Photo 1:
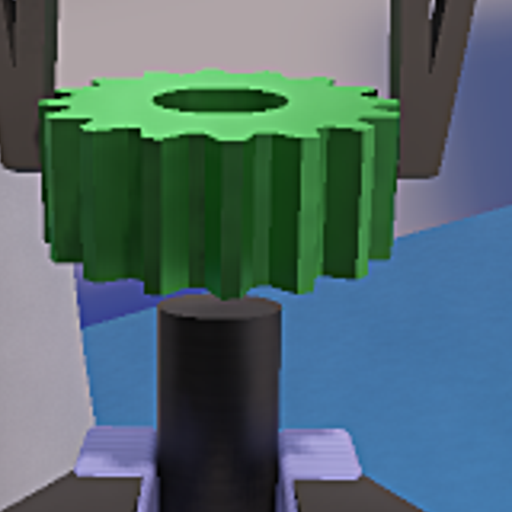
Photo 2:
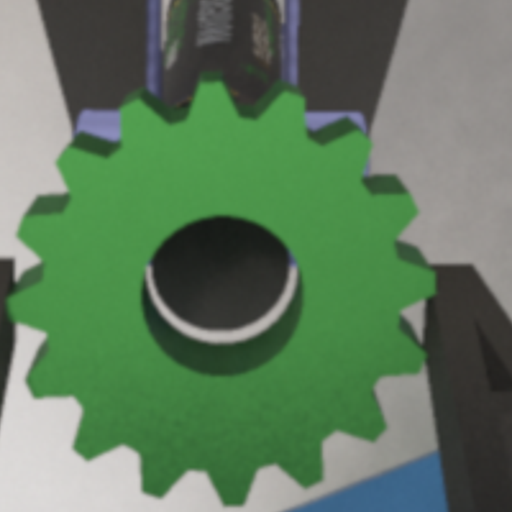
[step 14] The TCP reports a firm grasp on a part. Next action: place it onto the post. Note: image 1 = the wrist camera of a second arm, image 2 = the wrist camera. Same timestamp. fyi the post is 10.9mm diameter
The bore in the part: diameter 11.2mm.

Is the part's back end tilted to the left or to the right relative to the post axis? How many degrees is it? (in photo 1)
left, 0.3 deg
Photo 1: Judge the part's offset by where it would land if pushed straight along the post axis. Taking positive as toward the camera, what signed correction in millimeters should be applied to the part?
-2.0 mm
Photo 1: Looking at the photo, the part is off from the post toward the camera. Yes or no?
Yes
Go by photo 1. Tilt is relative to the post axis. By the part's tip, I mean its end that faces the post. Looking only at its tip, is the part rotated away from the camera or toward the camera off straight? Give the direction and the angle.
Away from the camera, 9.7°
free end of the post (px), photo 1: (219, 305)
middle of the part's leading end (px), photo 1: (219, 237)
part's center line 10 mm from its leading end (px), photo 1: (220, 121)
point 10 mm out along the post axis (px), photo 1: (221, 191)
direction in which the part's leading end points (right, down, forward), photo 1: [-0.01, 0.91, 0.40]
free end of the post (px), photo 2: (220, 265)
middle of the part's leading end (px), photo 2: (222, 268)
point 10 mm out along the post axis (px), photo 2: (219, 310)
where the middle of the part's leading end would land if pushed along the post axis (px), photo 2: (222, 241)
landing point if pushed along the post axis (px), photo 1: (218, 310)
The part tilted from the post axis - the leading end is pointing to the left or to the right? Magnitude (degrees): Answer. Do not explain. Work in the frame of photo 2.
left, 0.2 deg
